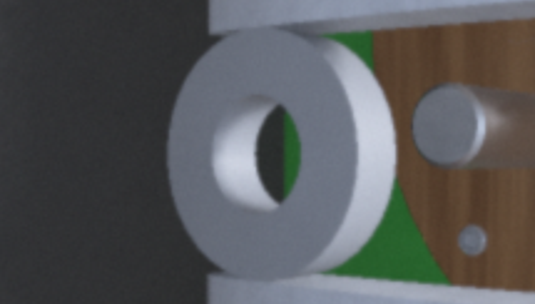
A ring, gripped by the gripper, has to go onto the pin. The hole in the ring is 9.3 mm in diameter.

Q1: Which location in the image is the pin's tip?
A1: [444, 125]

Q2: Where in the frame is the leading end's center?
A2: [296, 154]

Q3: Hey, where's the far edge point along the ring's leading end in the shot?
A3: [210, 150]

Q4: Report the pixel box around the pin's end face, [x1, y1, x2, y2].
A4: [413, 88, 477, 163]

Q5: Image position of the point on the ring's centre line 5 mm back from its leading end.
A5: [256, 154]

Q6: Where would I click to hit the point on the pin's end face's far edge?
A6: [412, 125]

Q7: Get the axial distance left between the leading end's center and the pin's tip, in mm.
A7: 24

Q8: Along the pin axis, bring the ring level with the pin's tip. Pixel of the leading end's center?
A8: [445, 154]

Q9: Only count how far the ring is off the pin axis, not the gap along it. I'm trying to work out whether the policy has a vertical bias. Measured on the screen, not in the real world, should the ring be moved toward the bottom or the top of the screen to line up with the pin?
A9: Top

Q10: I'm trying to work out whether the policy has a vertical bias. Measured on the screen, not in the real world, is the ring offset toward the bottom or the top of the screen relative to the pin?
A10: Bottom

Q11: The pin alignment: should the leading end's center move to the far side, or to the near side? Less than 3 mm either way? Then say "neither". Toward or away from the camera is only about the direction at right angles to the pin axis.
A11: neither
